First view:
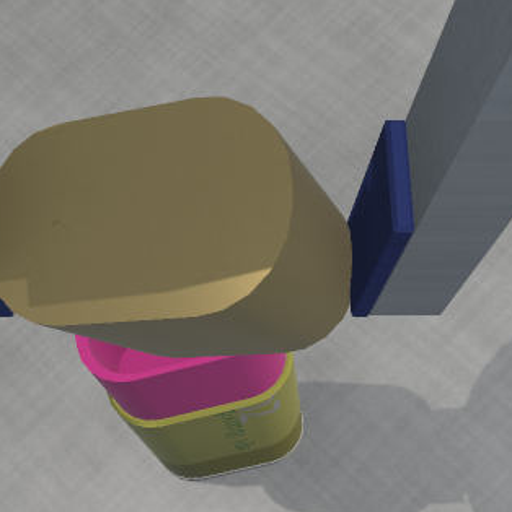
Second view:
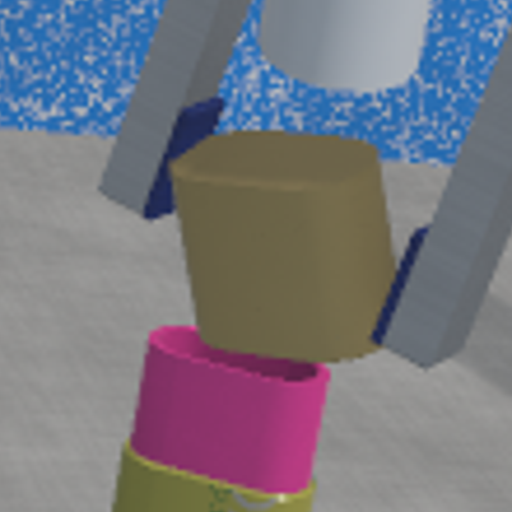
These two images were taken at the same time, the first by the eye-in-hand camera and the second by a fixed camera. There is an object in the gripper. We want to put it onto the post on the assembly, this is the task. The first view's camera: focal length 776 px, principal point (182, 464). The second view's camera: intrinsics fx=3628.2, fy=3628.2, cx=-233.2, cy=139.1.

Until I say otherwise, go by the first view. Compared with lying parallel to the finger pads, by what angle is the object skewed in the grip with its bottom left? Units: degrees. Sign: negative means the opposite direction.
-24
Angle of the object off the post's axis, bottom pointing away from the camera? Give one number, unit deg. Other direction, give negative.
9
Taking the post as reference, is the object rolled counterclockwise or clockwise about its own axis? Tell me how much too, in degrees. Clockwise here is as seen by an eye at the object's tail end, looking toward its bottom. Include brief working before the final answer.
Across its bottom, its midline runs from (228, 356) to (229, 200)
Matched to the post, that would run from (248, 352) to (210, 206)
So it's rolled about 16° clockwise
Answer: Clockwise, 16°
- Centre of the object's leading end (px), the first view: (229, 278)
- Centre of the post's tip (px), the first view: (174, 317)
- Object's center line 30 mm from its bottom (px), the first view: (139, 225)
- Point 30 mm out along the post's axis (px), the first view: (127, 218)
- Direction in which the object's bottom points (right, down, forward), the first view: [0.41, -0.01, 0.91]
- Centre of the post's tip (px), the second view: (239, 354)
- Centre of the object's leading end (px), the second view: (300, 329)
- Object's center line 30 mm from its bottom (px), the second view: (276, 178)
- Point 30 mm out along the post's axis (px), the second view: (267, 200)
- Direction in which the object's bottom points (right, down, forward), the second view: [0.20, 0.92, 0.34]
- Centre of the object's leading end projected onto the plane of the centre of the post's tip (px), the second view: (293, 368)
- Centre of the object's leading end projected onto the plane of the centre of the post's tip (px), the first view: (235, 300)
